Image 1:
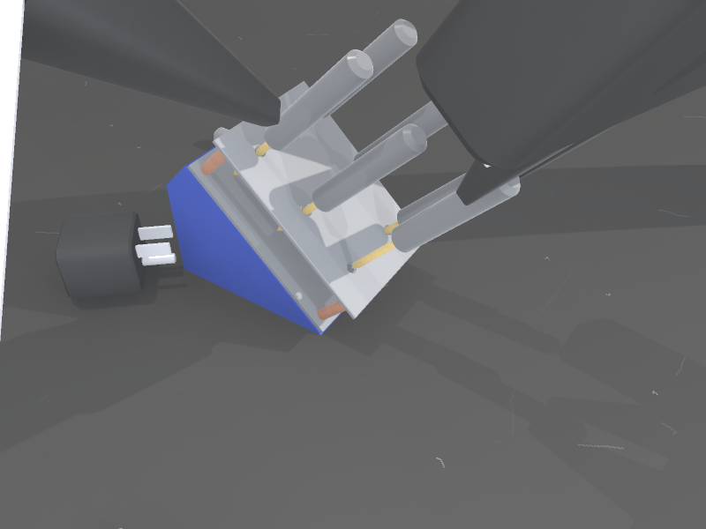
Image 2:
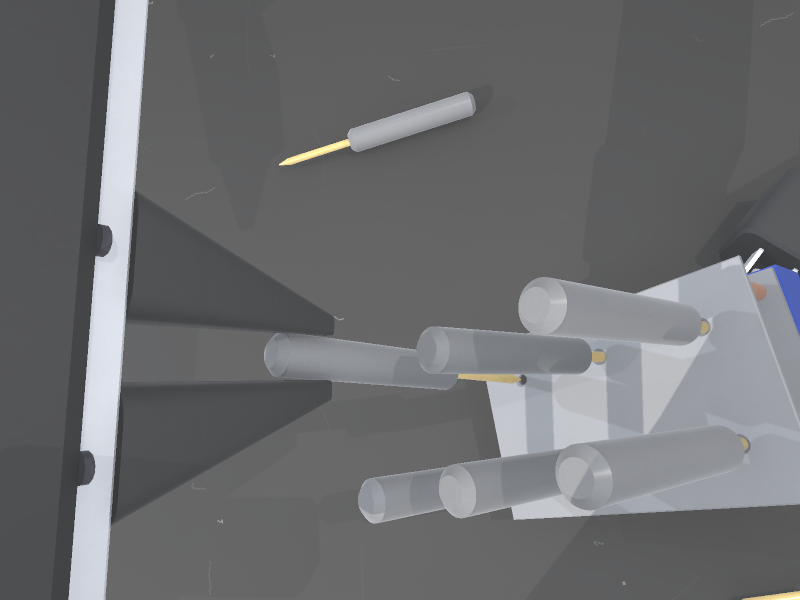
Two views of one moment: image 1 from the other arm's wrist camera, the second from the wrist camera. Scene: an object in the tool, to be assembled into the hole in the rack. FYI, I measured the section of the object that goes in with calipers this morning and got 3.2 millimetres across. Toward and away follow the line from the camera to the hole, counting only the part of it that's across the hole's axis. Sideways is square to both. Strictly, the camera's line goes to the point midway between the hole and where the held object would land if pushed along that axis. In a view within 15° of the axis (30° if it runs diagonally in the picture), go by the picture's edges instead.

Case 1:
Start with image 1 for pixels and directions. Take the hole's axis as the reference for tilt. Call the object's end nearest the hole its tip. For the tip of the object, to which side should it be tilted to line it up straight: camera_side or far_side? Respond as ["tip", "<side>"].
["tip", "camera_side"]
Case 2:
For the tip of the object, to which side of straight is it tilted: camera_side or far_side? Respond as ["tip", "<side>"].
["tip", "far_side"]
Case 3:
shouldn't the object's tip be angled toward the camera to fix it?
yes
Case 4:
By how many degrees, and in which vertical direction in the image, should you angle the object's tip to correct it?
2° up
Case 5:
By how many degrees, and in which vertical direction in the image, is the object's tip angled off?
2° down
